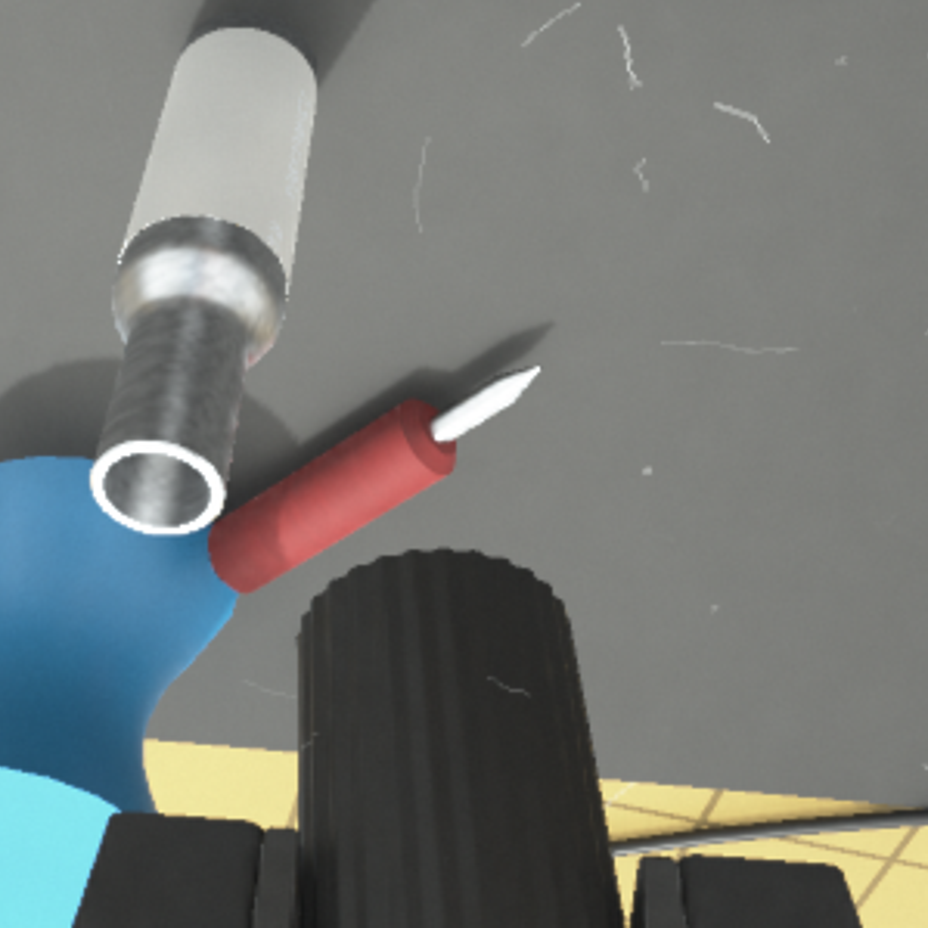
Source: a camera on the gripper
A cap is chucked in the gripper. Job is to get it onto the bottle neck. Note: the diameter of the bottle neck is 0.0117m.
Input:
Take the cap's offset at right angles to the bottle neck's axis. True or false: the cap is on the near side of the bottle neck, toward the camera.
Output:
True
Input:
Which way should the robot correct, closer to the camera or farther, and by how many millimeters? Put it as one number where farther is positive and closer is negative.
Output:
+17.5 mm
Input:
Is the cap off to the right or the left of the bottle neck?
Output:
It's off to the right.
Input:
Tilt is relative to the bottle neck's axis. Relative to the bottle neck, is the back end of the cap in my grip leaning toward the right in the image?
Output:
Yes
